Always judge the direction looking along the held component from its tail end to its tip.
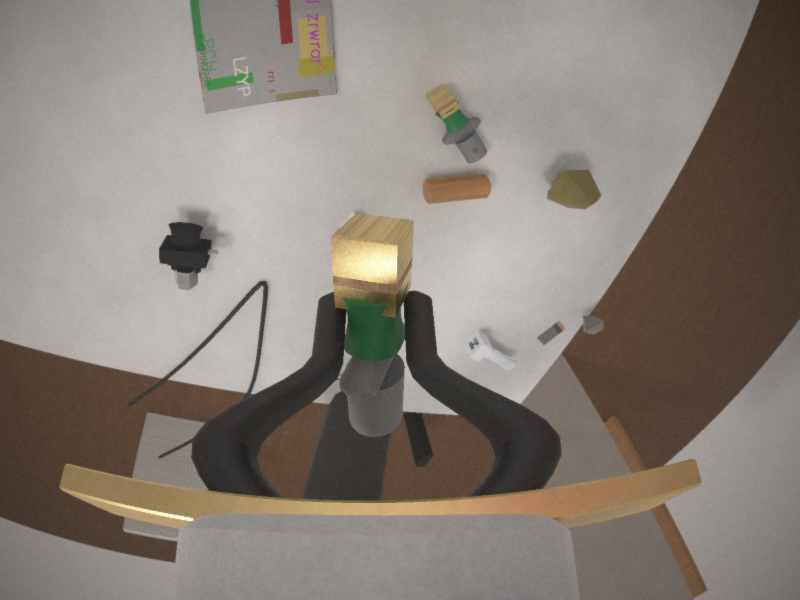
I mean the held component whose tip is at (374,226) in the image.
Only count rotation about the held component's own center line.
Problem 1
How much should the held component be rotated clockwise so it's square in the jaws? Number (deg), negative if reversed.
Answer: 17

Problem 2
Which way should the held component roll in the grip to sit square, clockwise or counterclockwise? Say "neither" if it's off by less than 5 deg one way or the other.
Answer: Clockwise
